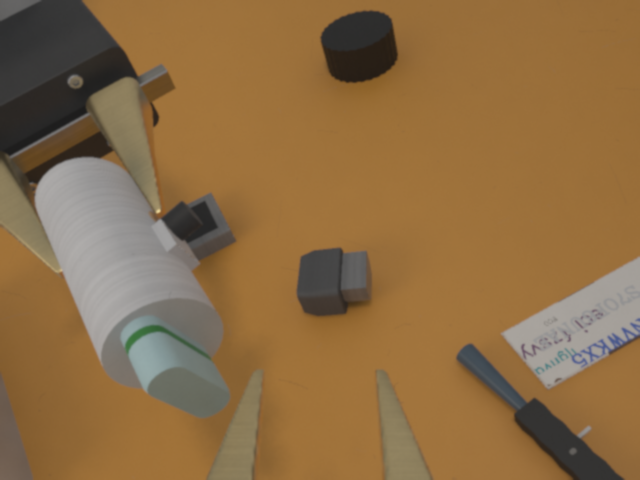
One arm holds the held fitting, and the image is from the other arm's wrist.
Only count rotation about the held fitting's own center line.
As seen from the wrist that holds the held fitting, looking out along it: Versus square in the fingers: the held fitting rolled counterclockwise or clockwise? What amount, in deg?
12° clockwise
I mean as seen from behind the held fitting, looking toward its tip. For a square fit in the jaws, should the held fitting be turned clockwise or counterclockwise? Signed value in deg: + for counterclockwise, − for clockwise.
+12
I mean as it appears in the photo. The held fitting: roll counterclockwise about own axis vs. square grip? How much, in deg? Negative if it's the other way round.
+12
